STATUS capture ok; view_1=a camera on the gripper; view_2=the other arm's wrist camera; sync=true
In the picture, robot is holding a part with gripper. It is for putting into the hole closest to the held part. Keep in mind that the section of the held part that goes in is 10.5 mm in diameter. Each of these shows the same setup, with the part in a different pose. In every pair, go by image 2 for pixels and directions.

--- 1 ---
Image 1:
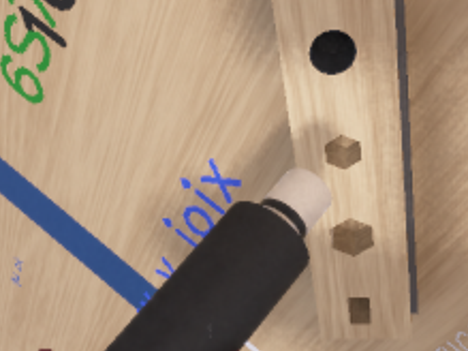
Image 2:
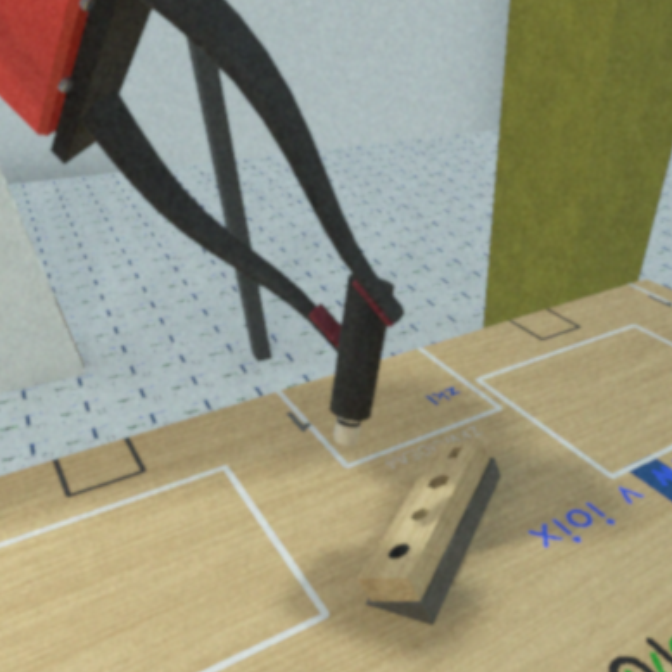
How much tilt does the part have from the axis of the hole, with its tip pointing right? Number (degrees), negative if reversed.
-33

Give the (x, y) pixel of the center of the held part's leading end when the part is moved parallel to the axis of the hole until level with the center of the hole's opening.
[402, 548]

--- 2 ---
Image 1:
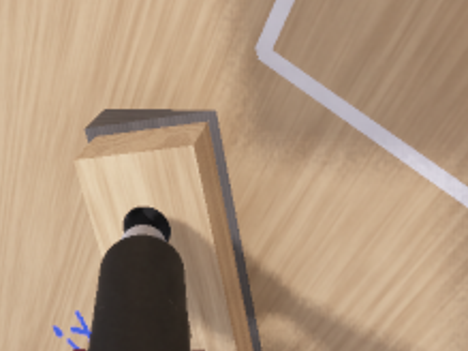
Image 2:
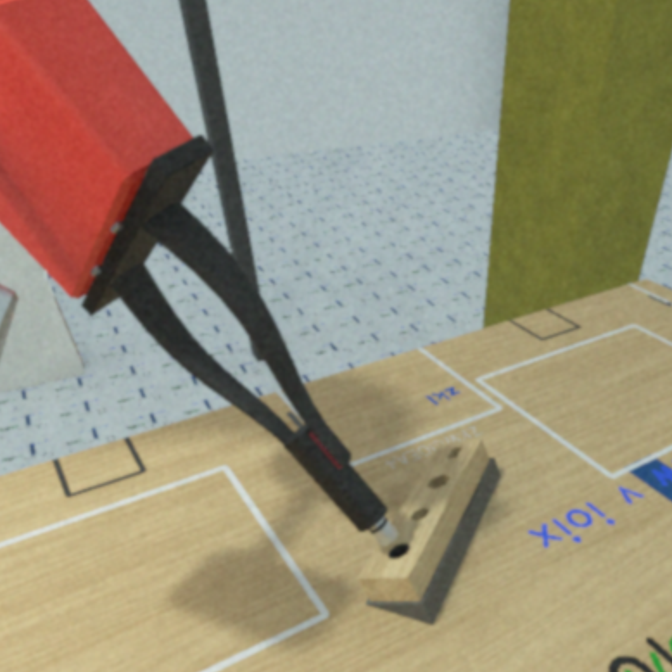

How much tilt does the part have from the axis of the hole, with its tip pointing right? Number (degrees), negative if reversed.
12

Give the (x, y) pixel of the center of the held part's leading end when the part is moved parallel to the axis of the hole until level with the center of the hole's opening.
[396, 551]

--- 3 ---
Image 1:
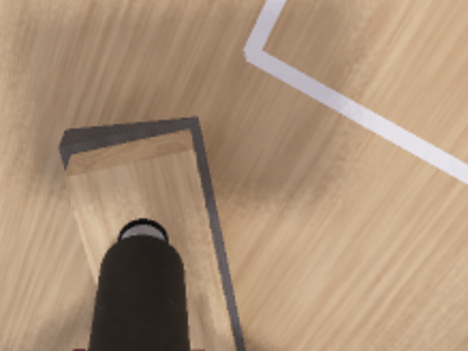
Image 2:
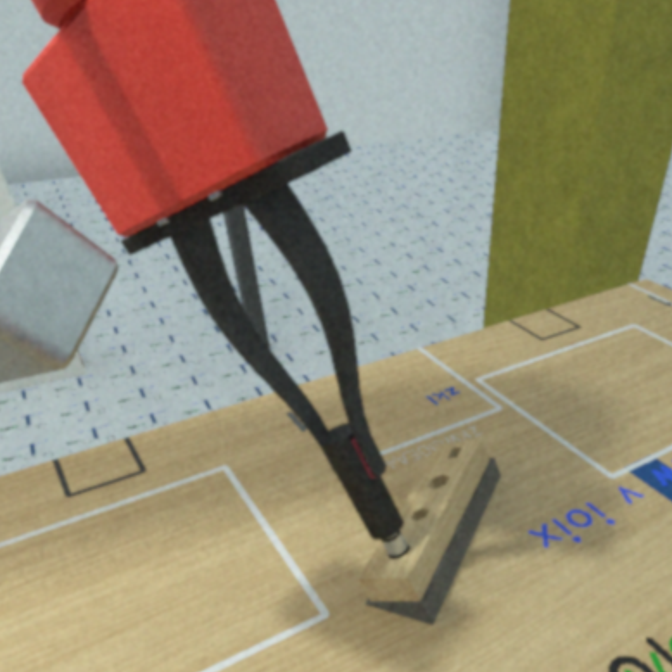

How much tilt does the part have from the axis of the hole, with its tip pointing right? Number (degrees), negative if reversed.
0

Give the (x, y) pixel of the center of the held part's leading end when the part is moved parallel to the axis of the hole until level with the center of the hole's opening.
[399, 551]
